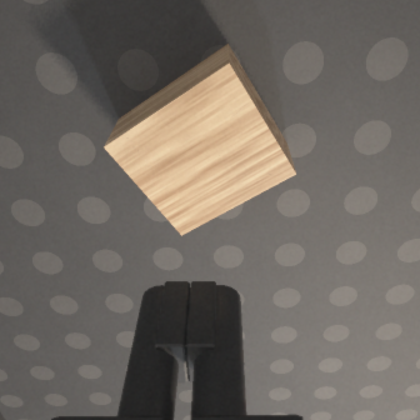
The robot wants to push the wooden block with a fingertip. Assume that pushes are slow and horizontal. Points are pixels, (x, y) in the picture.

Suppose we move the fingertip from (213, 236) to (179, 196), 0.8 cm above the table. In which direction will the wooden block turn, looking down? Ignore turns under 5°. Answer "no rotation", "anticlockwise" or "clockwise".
clockwise
